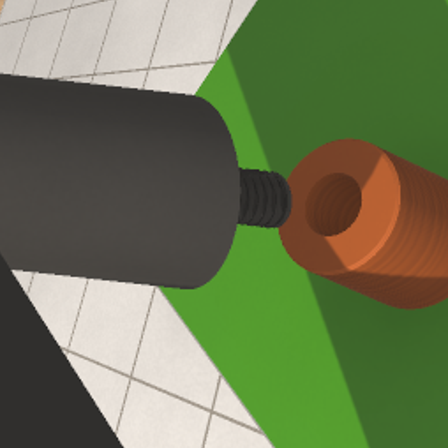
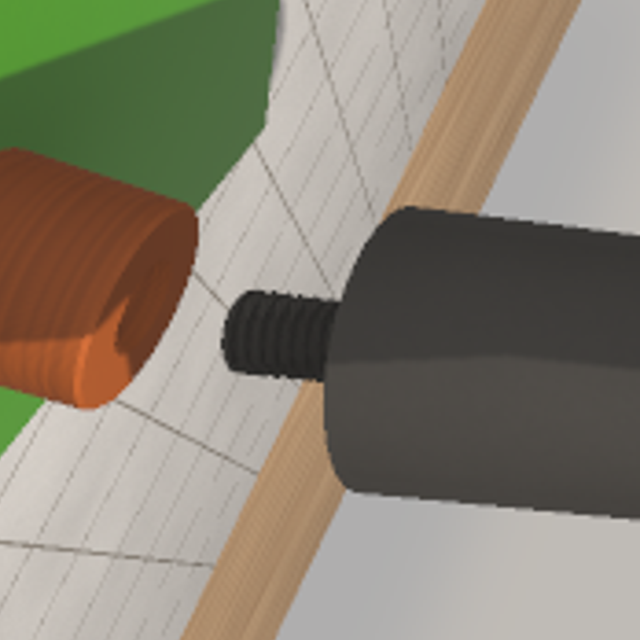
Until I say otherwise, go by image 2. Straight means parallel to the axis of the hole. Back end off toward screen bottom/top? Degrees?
Toward screen top, 11°
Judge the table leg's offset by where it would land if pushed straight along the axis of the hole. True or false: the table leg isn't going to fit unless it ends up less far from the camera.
False
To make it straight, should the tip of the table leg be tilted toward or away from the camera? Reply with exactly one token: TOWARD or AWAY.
TOWARD
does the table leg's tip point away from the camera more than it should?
yes
